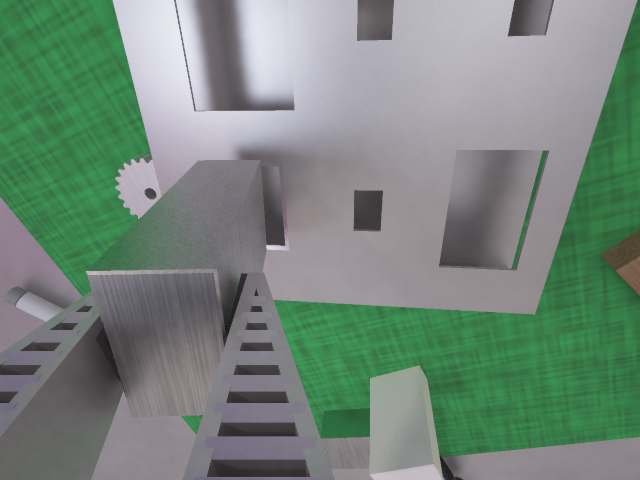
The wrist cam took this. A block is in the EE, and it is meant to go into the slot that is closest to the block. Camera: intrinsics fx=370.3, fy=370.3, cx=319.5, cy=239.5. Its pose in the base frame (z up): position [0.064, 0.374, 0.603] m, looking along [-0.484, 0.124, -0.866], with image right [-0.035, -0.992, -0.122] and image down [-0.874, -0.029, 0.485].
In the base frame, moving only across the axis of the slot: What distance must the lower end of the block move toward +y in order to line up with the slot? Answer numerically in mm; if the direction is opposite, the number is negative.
-2.4

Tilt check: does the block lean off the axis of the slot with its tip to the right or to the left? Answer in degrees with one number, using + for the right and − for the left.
-9.5

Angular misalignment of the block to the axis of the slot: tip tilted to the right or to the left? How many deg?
9.5° left

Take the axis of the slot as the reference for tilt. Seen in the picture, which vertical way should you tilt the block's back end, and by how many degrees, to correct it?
Down, 3.2°

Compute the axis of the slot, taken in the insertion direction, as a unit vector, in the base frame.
[0.00, 0.00, -1.00]

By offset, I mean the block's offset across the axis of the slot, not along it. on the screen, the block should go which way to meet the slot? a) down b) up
a

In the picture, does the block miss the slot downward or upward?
It misses upward in the picture.

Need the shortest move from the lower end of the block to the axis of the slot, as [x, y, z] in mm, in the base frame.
[-9.0, -2.4, 0.0]

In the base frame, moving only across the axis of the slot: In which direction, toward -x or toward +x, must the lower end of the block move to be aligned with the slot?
-x
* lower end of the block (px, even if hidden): (234, 206)
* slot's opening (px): (255, 208)
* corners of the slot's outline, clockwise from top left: (223, 166), (278, 167), (285, 246), (235, 244)
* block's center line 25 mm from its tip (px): (223, 232)
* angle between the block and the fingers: 11.2°
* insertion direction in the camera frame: [0.12, -0.48, 0.87]
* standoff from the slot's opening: 18.5 mm
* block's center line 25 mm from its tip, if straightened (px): (212, 235)
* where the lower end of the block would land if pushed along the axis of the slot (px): (248, 190)
